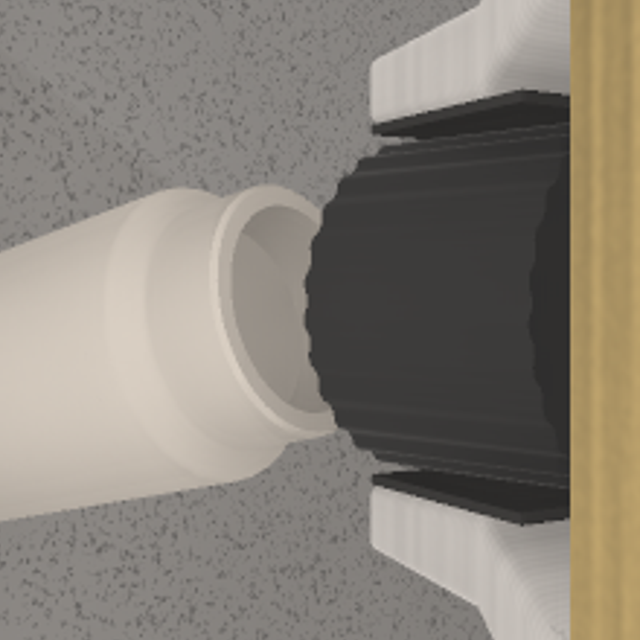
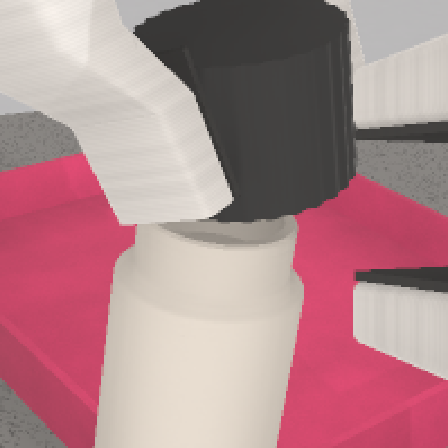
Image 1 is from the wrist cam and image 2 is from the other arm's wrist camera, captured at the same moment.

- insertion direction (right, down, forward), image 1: [-0.80, 0.22, 0.56]
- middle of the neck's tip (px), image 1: (301, 307)
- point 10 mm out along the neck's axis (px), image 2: (227, 158)
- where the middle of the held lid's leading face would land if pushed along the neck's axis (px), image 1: (338, 323)
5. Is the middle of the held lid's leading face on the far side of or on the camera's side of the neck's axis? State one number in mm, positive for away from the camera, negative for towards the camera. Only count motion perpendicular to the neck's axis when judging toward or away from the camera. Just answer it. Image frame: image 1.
+6.2
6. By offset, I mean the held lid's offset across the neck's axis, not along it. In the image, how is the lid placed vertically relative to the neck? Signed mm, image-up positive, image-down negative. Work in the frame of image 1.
-2.7 mm
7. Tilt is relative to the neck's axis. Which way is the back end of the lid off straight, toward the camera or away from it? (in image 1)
Toward the camera, by 9.9°.
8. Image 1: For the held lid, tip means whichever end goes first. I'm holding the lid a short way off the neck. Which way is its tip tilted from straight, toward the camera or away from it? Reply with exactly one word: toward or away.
away
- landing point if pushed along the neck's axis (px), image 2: (245, 227)
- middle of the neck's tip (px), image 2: (219, 212)
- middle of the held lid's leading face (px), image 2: (253, 171)
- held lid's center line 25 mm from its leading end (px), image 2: (238, 27)
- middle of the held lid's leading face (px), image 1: (415, 303)
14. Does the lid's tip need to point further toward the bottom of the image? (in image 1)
Yes
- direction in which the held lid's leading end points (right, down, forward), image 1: [-0.73, 0.00, 0.68]
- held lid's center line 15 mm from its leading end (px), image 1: (536, 305)
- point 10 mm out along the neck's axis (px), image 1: (378, 286)
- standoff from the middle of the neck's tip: 10.2 mm
